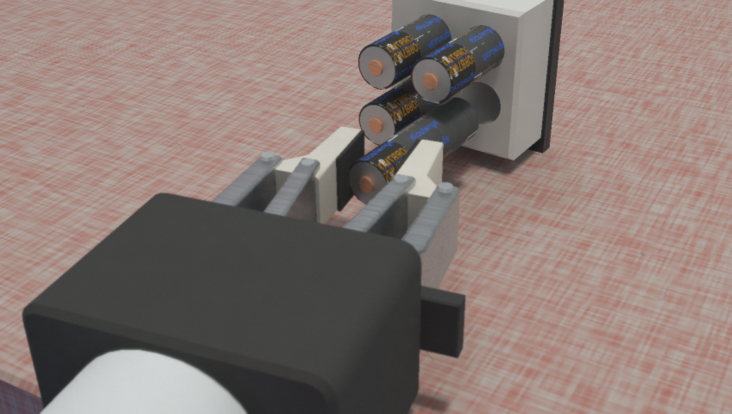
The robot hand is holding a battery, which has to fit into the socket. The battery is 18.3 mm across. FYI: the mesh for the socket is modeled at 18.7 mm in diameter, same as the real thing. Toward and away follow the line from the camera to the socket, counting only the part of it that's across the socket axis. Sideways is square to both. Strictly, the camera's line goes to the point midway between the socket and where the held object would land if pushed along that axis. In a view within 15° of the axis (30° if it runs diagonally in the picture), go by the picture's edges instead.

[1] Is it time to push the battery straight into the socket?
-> Yes. It's lined up and straight, so slide it straight in.

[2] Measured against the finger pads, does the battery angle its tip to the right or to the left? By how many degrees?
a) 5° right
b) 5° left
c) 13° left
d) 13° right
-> d
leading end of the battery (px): [459, 118]
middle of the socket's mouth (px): [480, 103]
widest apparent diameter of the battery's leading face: 45 px
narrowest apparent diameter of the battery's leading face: 36 px
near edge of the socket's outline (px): [495, 92]
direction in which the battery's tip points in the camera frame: [0.57, -0.42, 0.71]
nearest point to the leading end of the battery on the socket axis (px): [459, 118]
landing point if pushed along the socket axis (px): [480, 103]
